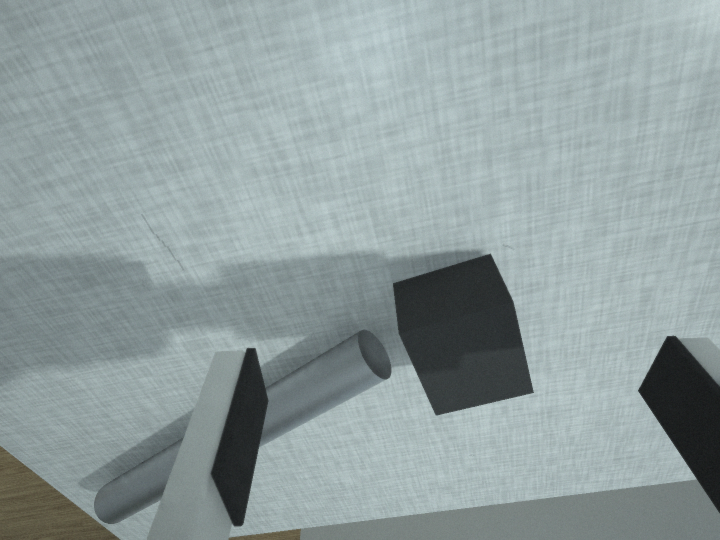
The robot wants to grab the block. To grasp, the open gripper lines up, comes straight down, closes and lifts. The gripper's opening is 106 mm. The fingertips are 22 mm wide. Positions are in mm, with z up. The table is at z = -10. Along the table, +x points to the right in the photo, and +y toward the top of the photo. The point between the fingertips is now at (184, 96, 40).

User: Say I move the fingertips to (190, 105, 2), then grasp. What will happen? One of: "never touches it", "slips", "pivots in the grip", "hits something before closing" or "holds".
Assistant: slips
